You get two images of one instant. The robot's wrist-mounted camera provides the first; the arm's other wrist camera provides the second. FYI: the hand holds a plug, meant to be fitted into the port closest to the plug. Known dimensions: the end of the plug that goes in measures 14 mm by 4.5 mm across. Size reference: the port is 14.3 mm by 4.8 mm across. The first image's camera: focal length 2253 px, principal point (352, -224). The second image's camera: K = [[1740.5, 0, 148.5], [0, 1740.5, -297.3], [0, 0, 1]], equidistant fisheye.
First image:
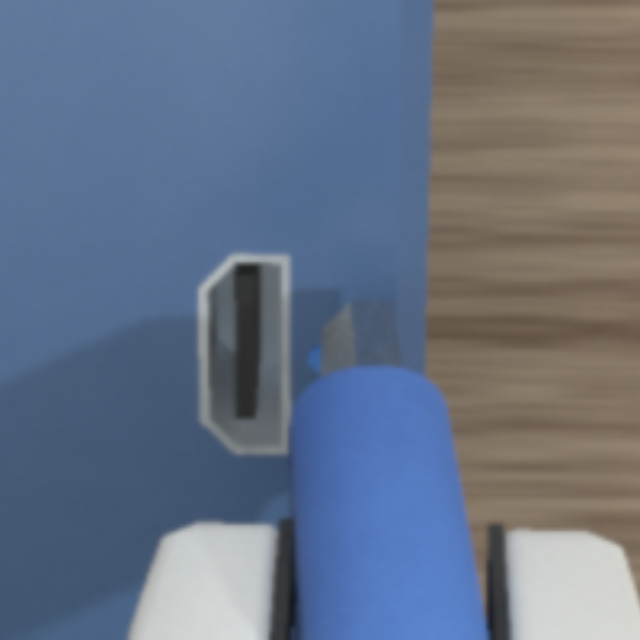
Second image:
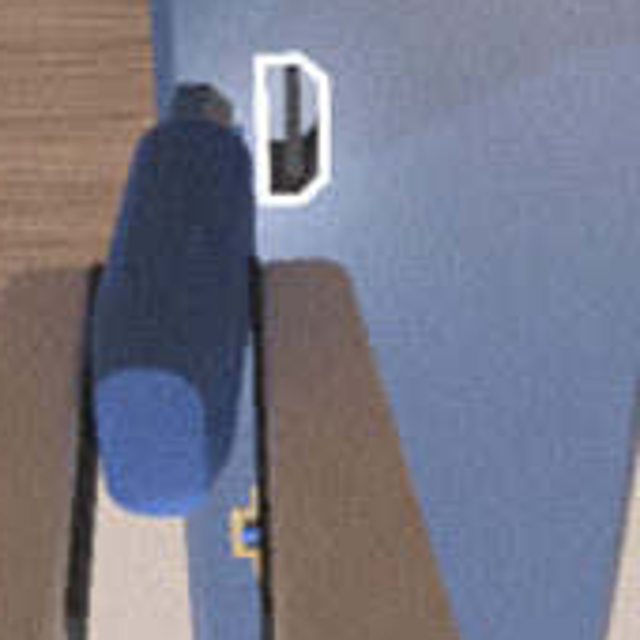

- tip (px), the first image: (355, 389)
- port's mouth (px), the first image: (244, 355)
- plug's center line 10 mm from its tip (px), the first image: (368, 497)
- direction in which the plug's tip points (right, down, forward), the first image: [-0.08, -0.39, 0.92]
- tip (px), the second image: (208, 151)
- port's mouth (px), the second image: (293, 130)
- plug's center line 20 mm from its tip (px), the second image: (181, 296)
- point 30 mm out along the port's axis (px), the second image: (302, 363)
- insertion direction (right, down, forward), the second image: [0.05, -0.35, 0.94]
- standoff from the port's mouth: 3 mm
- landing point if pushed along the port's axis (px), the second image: (209, 130)
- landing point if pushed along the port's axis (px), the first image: (355, 360)
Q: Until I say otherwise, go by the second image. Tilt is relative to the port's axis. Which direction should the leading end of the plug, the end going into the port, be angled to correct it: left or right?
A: left
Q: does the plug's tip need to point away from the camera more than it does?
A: no
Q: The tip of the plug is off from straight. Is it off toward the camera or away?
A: away
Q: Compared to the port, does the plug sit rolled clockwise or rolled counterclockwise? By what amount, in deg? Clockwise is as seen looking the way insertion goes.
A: 0 degrees
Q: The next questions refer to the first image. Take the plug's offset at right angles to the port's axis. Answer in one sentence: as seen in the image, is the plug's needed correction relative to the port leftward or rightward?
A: Its needed correction is leftward.
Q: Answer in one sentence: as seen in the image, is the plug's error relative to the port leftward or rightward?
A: Its error is rightward.
